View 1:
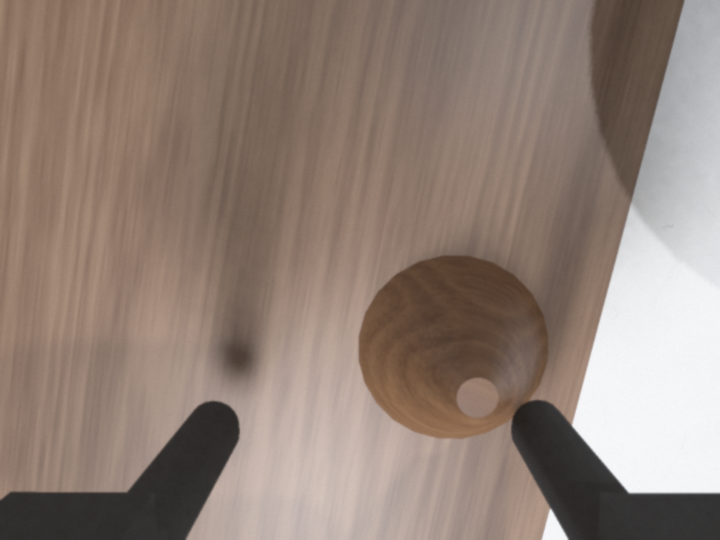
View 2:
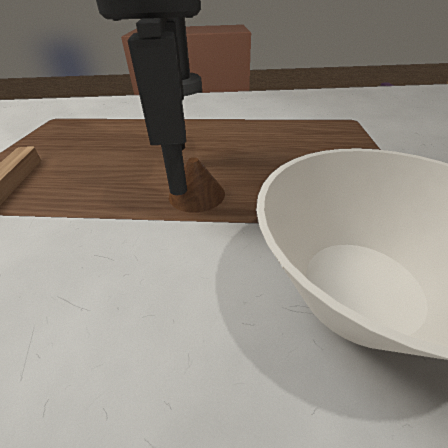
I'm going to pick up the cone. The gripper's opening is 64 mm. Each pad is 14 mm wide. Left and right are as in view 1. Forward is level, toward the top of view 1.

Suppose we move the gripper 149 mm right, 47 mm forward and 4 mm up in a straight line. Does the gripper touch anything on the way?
Yes.
